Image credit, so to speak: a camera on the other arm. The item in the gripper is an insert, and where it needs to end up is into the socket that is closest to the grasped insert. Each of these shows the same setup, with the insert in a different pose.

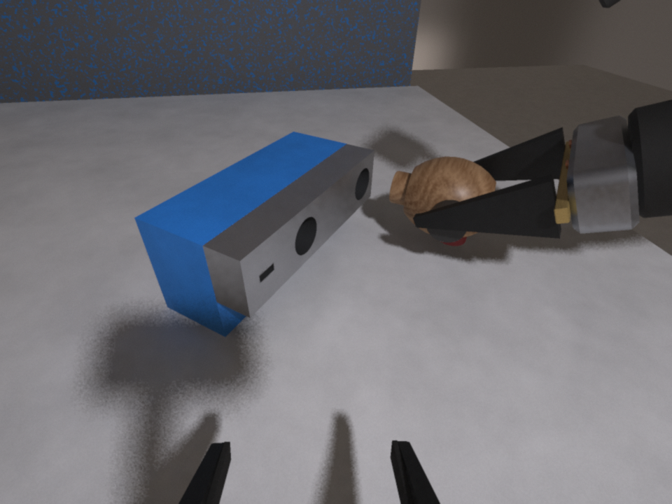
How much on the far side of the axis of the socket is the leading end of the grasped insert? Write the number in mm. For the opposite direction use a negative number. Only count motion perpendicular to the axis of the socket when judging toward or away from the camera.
11
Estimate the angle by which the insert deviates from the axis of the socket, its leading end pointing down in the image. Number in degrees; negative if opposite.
3
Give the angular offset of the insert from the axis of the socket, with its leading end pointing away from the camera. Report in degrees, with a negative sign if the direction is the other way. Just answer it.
-5

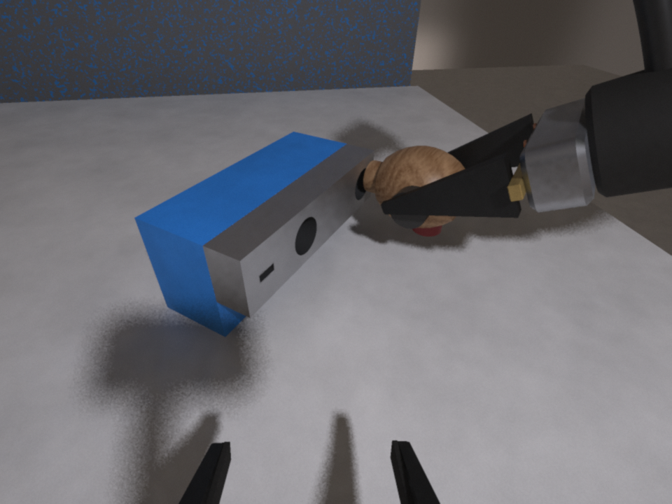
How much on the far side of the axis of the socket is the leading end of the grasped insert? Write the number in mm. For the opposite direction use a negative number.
9
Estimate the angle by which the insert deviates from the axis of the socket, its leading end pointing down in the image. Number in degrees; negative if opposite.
1
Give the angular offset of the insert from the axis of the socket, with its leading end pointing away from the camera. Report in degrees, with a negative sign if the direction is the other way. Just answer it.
3

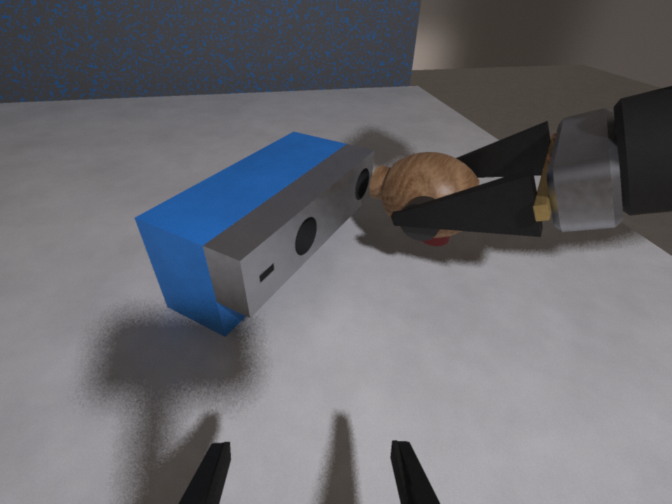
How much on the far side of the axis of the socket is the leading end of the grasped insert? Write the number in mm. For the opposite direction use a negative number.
-3
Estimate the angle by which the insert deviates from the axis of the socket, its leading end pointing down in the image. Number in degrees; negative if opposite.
0
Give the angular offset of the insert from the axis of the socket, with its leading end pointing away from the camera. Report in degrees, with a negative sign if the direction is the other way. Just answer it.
0

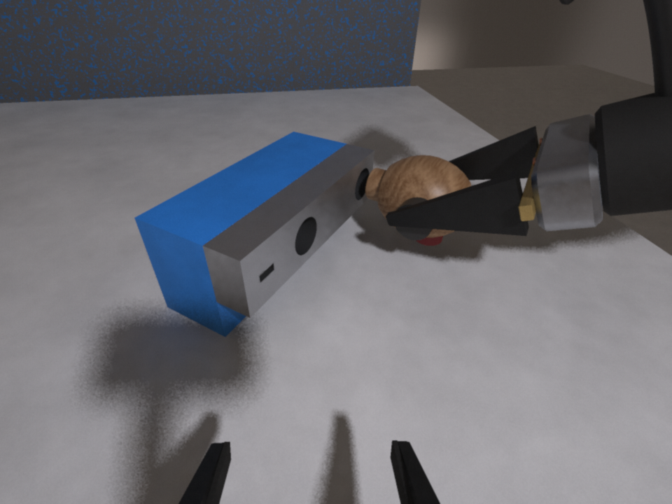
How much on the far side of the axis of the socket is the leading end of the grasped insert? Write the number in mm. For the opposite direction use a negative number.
6
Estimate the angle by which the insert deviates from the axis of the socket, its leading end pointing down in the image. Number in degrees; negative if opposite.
0
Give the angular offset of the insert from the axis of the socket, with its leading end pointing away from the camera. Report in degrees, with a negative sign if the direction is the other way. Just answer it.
0

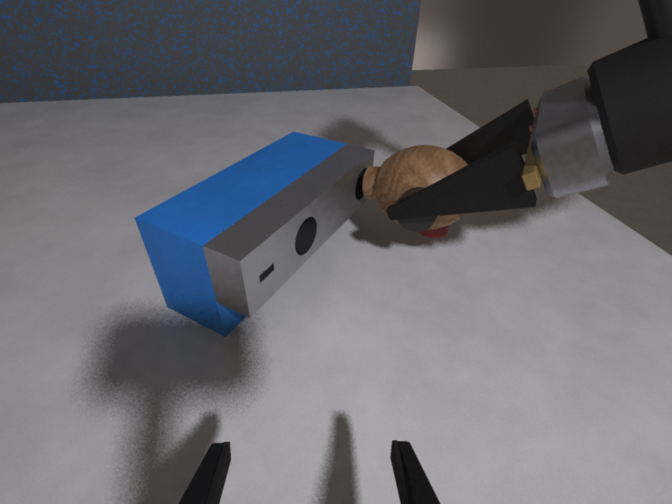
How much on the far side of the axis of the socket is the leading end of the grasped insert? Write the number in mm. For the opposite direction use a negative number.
-2
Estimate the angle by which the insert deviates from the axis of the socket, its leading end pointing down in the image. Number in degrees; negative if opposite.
8
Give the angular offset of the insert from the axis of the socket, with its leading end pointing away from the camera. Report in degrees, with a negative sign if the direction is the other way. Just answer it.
1
